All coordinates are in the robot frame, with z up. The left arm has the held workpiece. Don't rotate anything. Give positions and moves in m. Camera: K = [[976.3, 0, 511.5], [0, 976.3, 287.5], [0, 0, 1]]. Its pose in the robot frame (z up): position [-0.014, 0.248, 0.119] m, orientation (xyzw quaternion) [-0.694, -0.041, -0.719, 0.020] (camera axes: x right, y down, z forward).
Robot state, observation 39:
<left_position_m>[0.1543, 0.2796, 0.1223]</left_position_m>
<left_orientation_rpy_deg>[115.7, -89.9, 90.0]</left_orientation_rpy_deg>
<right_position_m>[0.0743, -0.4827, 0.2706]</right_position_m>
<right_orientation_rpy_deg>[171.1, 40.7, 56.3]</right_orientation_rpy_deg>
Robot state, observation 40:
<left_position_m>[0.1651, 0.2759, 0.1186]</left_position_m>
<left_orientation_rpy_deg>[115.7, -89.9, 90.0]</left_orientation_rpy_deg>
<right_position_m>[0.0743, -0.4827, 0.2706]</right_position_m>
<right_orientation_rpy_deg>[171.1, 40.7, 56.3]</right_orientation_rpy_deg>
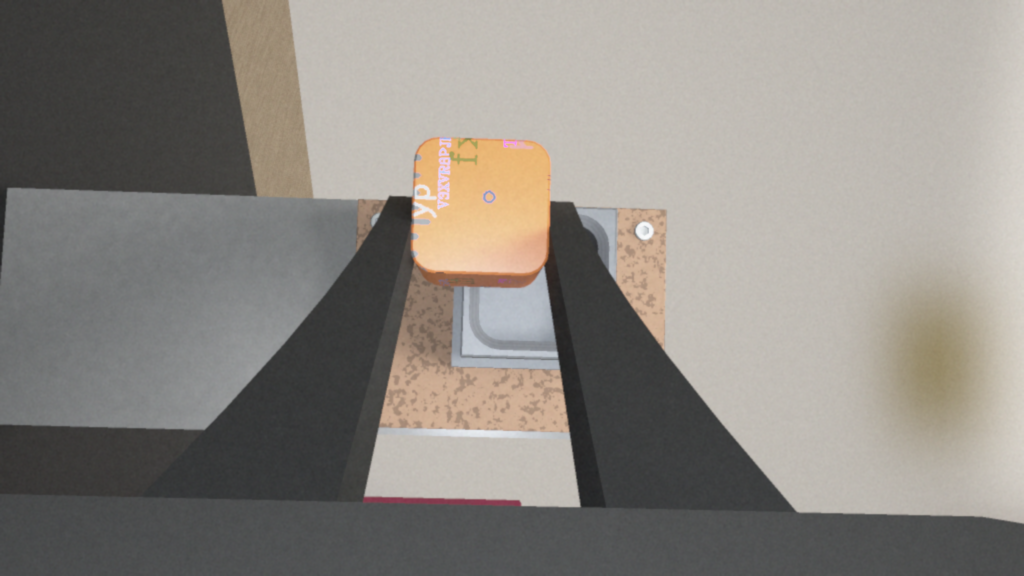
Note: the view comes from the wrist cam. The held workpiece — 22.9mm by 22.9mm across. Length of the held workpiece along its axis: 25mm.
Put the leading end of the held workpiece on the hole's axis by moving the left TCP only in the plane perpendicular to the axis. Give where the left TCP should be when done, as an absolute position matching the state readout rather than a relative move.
[0.1651, 0.2669, 0.1308]
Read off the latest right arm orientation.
[171.1, 40.7, 56.3]
